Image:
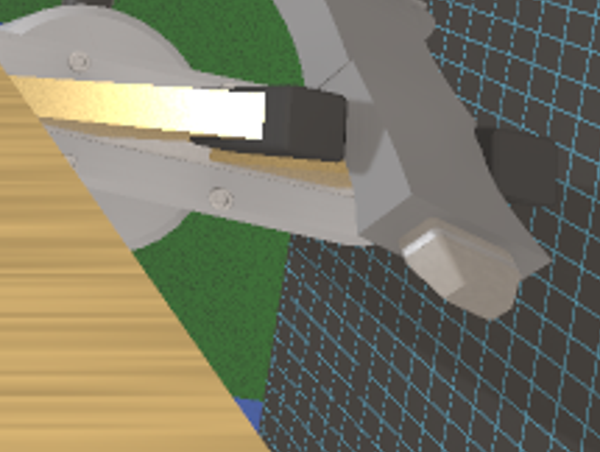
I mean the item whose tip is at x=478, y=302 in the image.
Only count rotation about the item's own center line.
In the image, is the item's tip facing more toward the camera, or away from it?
toward
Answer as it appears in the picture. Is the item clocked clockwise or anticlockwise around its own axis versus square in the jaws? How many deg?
17° clockwise
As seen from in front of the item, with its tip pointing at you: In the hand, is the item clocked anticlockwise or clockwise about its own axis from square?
clockwise
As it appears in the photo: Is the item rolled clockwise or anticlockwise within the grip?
clockwise
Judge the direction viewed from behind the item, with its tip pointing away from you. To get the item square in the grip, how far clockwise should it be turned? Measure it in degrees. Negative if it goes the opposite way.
17
